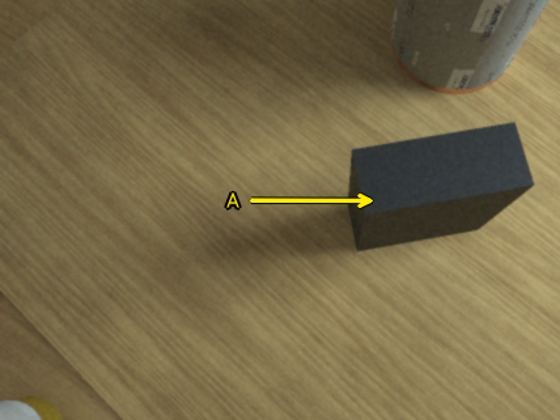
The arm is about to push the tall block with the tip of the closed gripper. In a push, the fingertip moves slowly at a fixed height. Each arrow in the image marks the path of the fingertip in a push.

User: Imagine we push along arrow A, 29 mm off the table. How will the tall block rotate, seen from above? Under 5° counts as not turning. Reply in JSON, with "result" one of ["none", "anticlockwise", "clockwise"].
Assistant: {"result": "none"}
